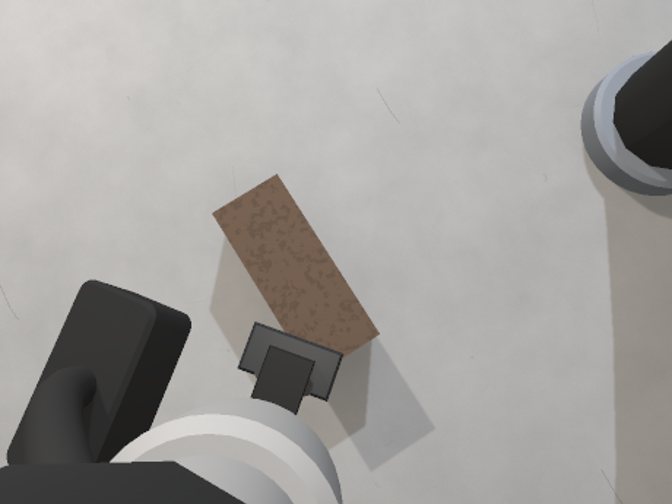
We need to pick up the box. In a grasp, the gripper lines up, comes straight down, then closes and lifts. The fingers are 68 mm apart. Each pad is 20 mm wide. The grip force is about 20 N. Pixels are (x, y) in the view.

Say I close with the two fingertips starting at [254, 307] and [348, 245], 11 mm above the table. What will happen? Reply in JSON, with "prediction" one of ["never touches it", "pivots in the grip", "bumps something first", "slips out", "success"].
{"prediction": "success"}
